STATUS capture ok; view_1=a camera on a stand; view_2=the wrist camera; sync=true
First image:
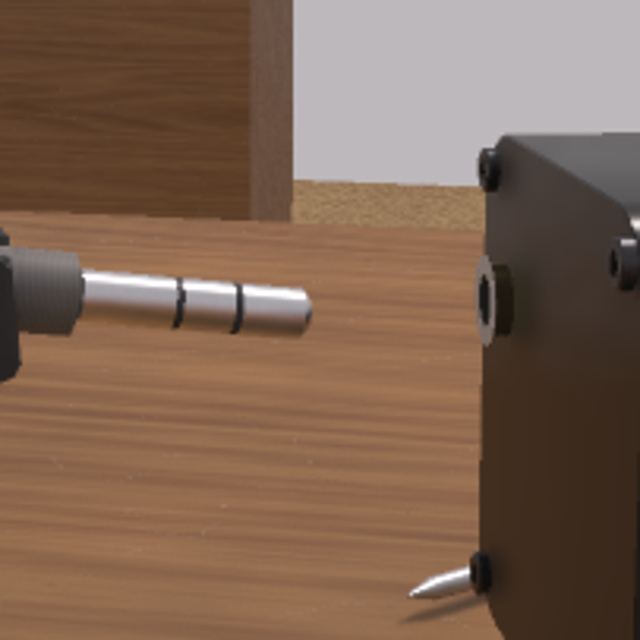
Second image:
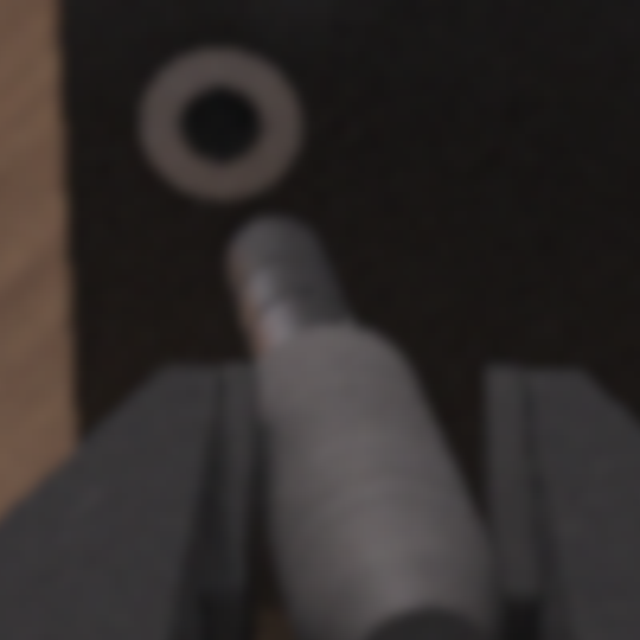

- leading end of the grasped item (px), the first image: (305, 314)
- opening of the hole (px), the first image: (485, 300)
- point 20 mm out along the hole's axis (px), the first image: (330, 303)
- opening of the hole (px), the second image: (220, 124)
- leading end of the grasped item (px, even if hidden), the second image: (274, 261)
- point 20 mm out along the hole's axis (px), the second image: (204, 233)
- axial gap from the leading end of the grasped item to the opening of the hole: 23.9 mm
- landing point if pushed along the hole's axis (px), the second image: (286, 128)
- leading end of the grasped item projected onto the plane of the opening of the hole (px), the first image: (494, 310)

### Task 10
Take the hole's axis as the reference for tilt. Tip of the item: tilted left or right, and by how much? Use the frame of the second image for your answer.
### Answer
Left by 7.0°

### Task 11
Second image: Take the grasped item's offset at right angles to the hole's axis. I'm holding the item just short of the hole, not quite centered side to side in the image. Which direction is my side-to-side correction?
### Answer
Leftward.

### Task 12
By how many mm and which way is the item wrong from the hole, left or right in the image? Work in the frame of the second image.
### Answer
4.9 mm right

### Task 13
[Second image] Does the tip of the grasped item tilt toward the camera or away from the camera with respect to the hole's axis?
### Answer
away

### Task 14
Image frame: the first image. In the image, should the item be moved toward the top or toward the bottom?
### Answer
Top

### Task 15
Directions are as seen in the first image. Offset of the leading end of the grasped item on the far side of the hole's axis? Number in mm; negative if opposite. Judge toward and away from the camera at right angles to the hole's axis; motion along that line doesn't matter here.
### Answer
-4.7

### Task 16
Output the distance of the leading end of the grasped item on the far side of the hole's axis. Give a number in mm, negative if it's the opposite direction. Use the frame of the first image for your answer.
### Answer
-4.7
